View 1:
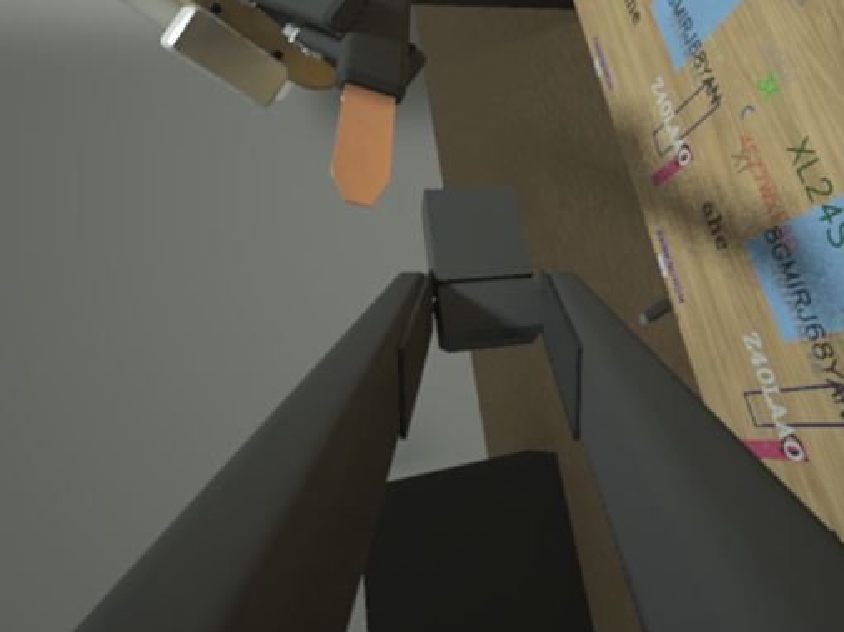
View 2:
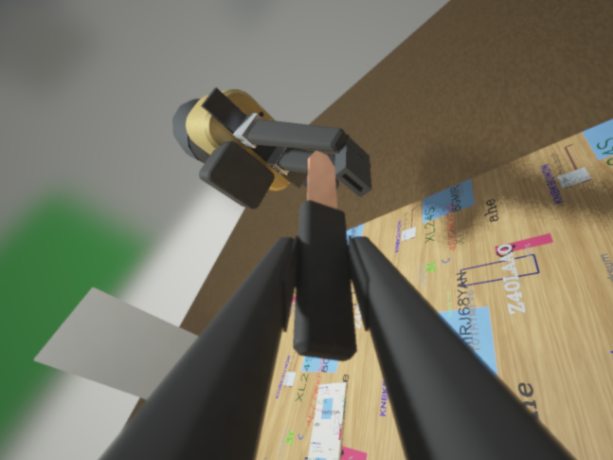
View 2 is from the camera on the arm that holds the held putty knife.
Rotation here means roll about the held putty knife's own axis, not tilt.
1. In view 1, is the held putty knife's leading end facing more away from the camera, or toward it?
toward
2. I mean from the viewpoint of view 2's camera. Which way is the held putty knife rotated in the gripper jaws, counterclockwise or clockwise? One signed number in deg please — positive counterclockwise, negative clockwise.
-28.2
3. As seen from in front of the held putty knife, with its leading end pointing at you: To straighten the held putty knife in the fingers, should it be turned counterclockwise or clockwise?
clockwise
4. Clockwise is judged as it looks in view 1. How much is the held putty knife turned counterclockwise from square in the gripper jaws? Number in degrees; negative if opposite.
+28.2
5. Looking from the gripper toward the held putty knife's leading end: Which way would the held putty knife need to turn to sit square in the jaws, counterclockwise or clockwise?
counterclockwise
